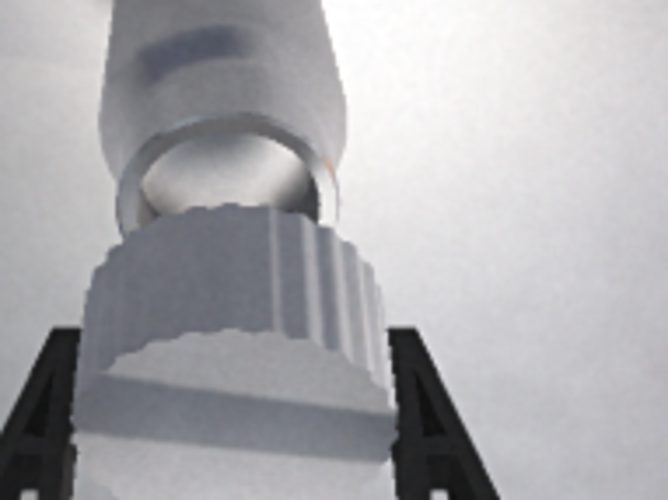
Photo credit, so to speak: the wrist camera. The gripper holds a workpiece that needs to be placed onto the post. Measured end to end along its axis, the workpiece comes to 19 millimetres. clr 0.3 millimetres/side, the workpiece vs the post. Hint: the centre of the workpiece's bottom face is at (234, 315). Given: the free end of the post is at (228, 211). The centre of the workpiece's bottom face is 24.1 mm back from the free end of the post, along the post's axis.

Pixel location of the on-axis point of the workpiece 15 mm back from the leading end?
(234, 412)
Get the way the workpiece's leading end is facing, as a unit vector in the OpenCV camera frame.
[0.00, -0.65, 0.76]
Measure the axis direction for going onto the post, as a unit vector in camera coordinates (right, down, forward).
[-0.04, -0.56, 0.83]
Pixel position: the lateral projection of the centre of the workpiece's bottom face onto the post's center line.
(234, 324)
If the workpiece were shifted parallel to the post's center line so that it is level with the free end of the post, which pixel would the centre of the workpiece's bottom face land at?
(228, 202)
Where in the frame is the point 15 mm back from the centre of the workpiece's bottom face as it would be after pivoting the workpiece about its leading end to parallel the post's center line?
(239, 401)
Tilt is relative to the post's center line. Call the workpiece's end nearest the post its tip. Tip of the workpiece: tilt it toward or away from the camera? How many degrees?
Away, 7°
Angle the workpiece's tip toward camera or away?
away
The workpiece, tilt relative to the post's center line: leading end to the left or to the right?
right
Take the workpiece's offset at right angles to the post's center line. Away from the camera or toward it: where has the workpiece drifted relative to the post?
Toward it
